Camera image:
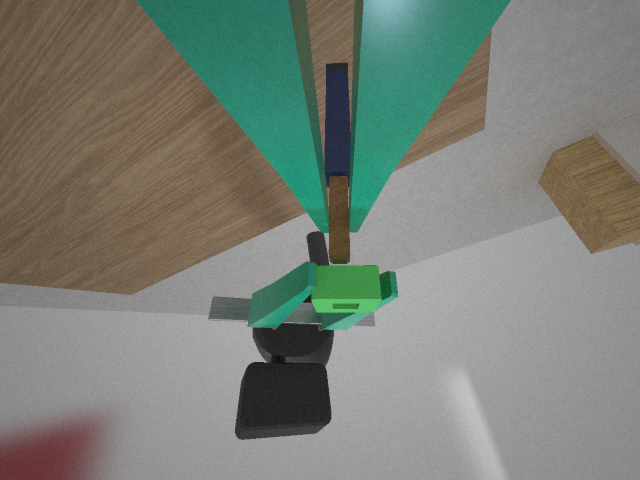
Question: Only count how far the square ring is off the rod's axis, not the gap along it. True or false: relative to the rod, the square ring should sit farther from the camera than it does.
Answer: False

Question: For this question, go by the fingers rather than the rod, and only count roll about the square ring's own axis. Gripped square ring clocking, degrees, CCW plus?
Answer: +21°

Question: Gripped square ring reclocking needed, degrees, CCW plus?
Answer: -21°

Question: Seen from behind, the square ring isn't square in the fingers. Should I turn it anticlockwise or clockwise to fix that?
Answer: clockwise

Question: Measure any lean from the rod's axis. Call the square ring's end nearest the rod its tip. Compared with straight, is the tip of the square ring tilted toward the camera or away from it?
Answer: The tip is tilted 2° away from the camera.

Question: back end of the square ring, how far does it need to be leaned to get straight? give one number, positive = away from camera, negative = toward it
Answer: +2°

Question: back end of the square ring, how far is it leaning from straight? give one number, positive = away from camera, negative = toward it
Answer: -2°

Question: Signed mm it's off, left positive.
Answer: -2.1 mm
